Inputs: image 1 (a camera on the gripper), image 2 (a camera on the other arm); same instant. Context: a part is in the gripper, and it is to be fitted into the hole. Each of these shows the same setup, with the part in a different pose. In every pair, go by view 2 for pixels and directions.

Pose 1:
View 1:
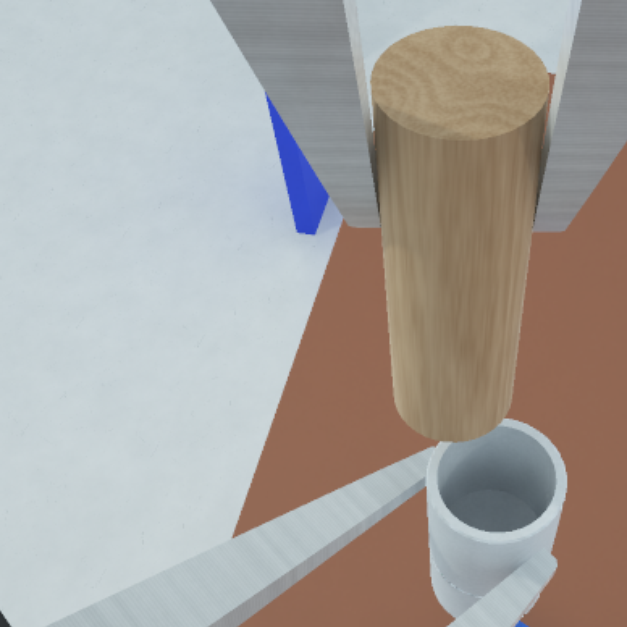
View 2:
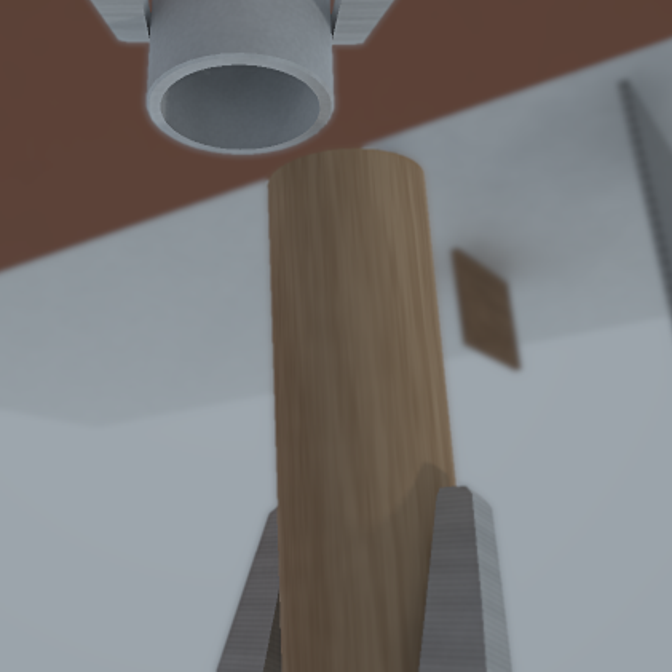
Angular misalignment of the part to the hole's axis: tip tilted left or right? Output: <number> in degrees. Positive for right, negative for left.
-1
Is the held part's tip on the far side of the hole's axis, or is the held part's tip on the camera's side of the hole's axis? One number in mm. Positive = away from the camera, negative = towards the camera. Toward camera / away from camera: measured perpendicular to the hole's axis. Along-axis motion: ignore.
3.5

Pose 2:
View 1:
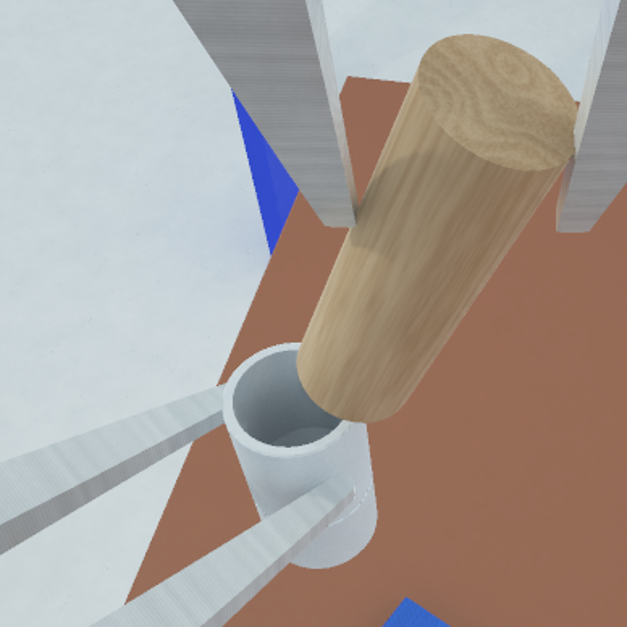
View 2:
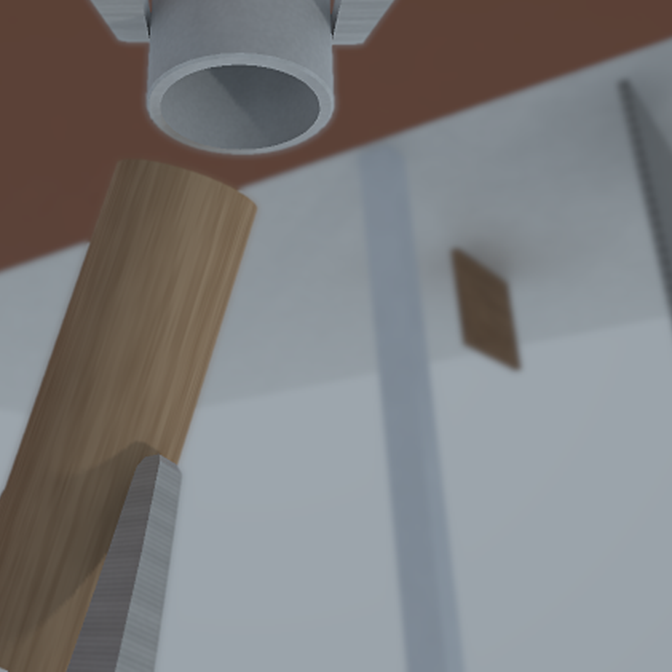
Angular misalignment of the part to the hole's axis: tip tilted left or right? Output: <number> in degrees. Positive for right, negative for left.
16
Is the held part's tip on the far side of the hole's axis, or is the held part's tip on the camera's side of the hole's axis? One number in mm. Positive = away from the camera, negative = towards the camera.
10.4

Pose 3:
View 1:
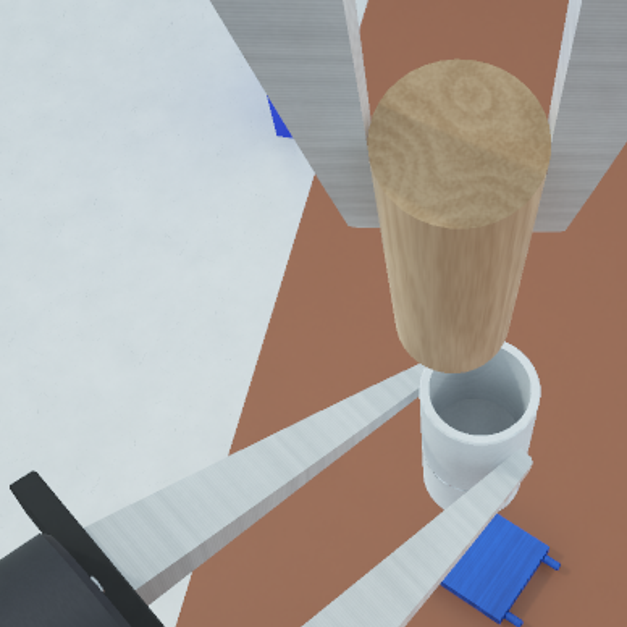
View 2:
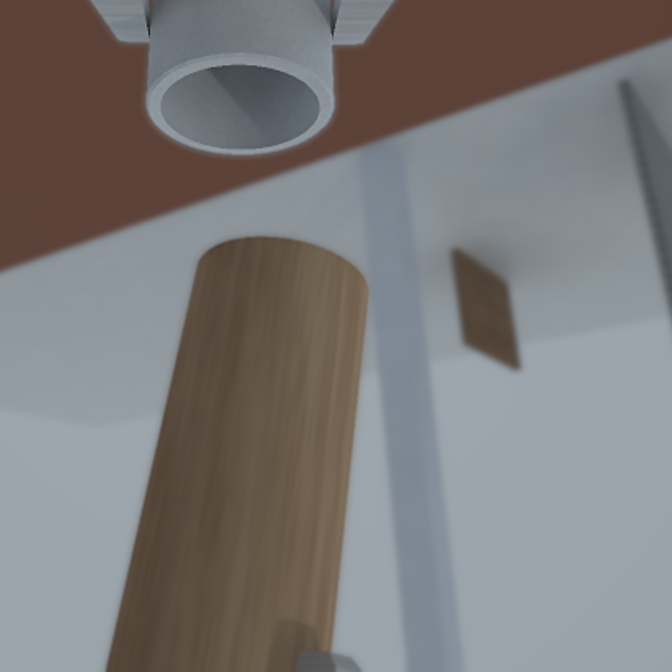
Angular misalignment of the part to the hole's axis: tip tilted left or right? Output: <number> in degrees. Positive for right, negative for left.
9
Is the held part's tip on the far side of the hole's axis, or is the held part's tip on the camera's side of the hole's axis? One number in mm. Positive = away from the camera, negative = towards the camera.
-3.5

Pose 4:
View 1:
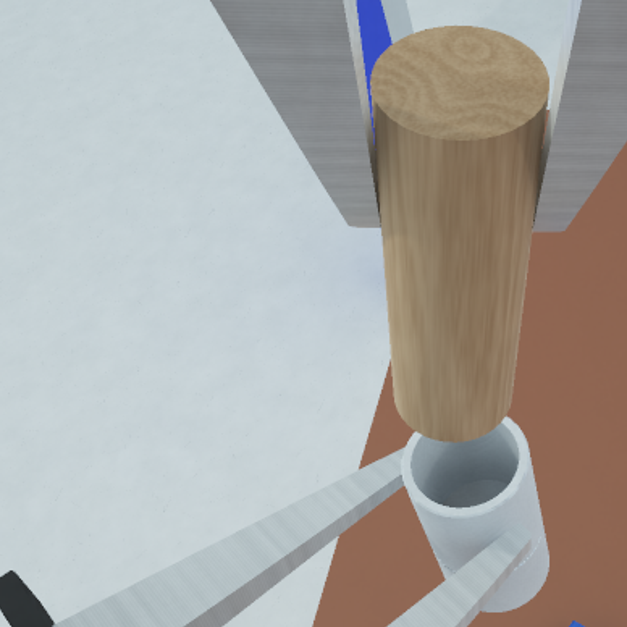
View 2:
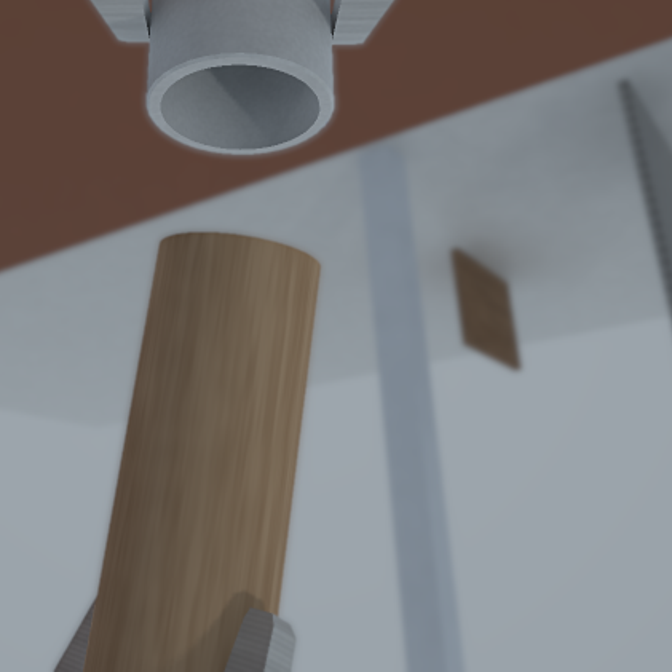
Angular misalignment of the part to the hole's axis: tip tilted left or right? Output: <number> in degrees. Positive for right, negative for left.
8
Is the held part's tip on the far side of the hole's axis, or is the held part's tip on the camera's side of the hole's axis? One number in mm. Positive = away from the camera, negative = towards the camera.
2.0
